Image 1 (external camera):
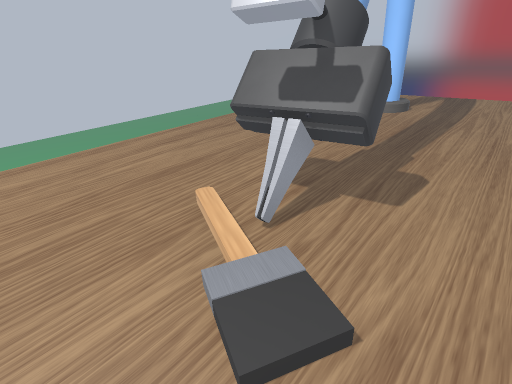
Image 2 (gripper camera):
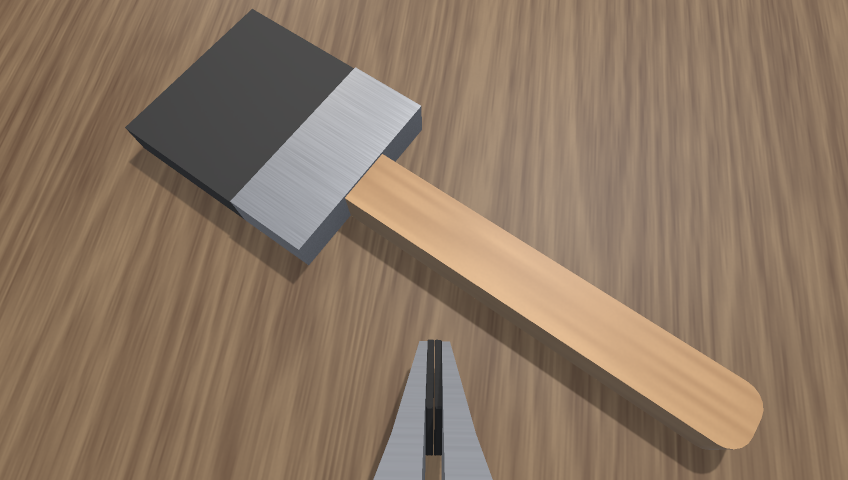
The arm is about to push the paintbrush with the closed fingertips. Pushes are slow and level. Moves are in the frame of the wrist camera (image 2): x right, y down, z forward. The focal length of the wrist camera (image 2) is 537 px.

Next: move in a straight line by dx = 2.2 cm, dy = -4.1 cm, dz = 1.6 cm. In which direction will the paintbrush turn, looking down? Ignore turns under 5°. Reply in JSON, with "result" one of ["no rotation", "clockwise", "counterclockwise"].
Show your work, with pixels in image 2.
The push goes from (434, 361) to (509, 209).
In image 2, it goes mostly up.
The center of mass is at (366, 185).
The push's line passes right of the center of mass.
Pushing up, right of the center of mass, turns it counterclockwise.
Answer: {"result": "counterclockwise"}

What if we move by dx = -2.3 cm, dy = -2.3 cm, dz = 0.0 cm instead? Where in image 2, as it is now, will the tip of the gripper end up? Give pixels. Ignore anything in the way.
(347, 274)

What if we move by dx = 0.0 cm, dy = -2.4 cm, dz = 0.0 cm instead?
(434, 271)
